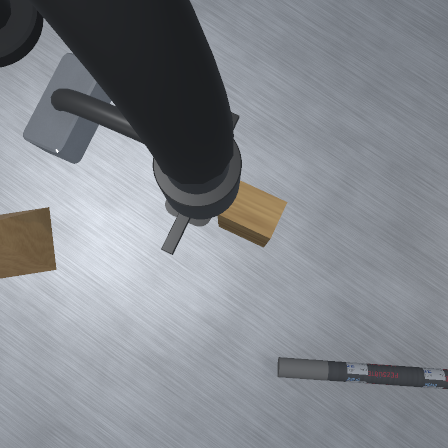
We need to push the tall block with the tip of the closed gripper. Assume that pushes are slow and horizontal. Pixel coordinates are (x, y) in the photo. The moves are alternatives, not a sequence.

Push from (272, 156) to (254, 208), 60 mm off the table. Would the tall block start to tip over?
Yes.

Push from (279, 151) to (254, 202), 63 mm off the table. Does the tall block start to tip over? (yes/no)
yes
